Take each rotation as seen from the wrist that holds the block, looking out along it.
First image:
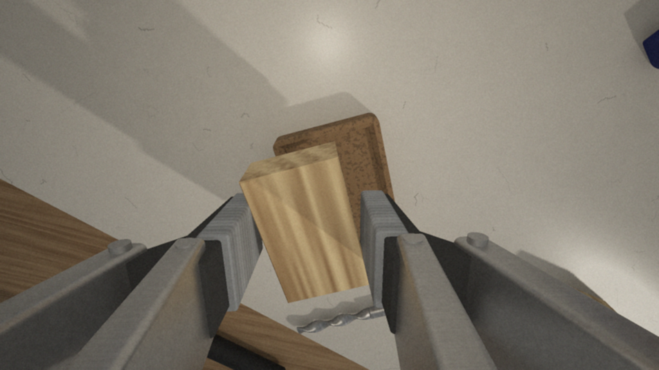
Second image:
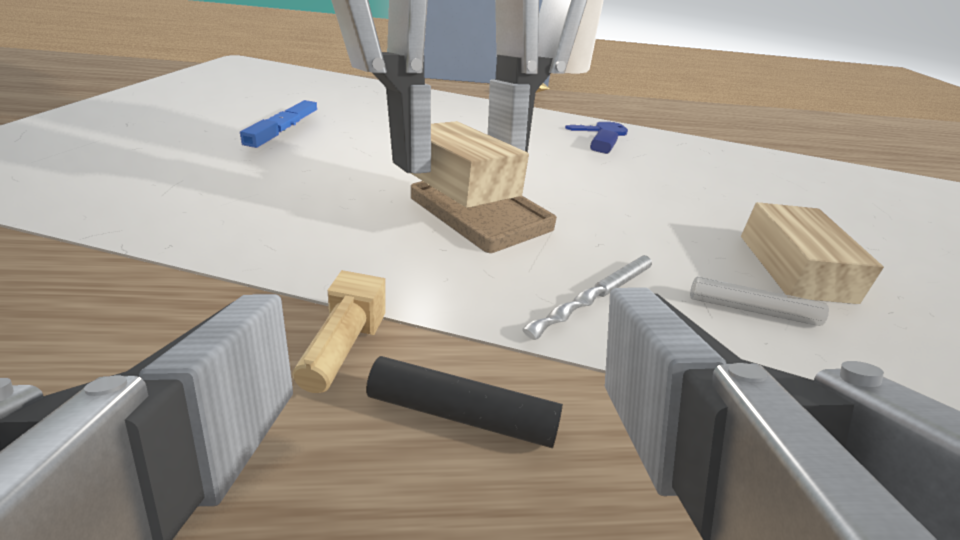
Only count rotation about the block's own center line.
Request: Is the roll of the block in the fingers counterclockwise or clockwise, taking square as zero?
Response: Counterclockwise

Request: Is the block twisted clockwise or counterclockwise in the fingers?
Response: Counterclockwise
